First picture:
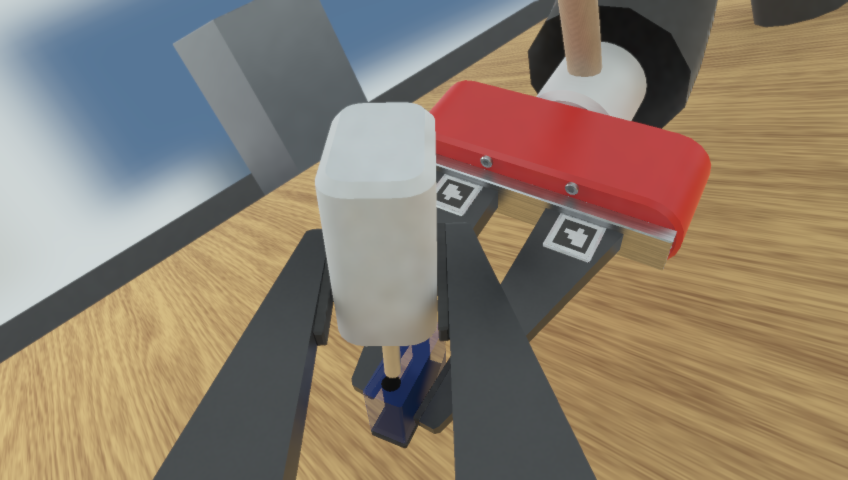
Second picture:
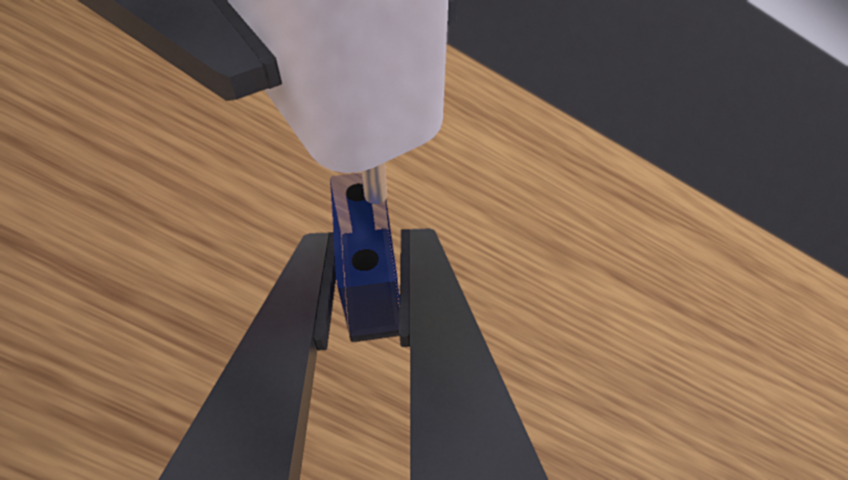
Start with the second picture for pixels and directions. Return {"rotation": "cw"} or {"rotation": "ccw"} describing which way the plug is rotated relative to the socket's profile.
{"rotation": "ccw"}

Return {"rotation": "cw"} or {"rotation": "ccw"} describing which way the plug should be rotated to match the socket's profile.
{"rotation": "cw"}

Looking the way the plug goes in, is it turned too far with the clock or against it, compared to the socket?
Against it

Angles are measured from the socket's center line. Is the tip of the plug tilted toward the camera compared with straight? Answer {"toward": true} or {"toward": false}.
{"toward": false}

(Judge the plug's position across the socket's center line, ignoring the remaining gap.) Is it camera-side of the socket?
No.

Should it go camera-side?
Yes.

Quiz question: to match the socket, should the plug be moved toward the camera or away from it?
Toward it
